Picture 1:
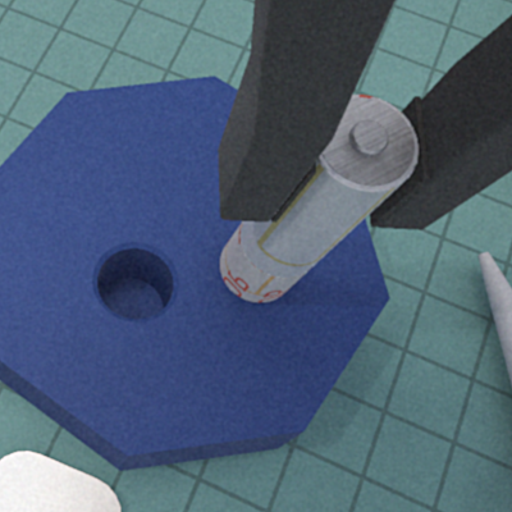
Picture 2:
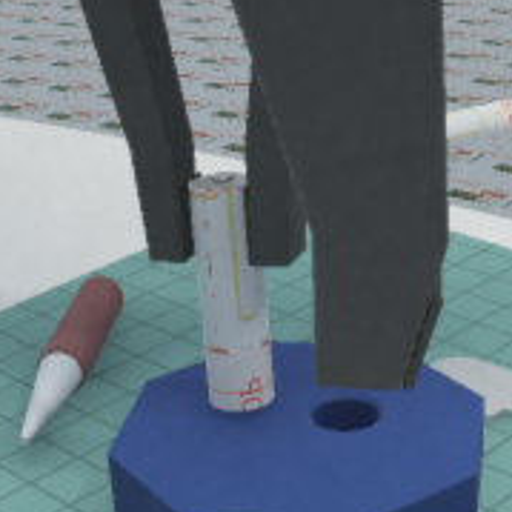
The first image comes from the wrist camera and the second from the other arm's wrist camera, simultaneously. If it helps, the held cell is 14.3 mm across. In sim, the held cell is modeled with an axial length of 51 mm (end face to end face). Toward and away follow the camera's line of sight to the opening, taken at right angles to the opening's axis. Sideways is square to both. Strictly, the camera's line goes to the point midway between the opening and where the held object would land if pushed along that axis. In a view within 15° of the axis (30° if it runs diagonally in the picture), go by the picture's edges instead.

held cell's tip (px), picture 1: (256,267)
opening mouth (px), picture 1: (135,281)
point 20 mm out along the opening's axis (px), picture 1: (146,236)
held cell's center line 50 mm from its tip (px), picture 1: (366,140)
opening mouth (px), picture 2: (345,412)
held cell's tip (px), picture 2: (241,398)
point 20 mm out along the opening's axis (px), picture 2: (343,329)
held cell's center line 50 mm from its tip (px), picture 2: (222,180)
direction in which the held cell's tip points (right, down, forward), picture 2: [0.07, 0.86, 0.50]
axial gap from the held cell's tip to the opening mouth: 1.5 mm
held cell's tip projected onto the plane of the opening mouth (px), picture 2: (242,404)
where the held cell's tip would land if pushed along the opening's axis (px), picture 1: (254,270)

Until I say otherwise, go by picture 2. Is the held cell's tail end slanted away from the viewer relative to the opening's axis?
yes

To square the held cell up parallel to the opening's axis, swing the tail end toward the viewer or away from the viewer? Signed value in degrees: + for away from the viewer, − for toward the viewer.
-4.5

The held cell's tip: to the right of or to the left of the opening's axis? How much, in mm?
left, 22.6 mm

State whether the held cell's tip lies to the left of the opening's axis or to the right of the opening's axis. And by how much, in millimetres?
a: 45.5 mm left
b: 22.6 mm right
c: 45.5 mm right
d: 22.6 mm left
d

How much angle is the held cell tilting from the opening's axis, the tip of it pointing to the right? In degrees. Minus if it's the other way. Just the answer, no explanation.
+1.2

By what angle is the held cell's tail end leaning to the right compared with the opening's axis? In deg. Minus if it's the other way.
-1.2

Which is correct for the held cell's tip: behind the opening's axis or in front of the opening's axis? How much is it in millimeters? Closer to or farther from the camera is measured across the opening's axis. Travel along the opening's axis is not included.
behind, 5.4 mm

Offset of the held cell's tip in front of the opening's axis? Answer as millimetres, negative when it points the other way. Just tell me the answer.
-5.4

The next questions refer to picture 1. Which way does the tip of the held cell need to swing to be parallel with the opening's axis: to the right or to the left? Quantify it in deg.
right, 4.0°
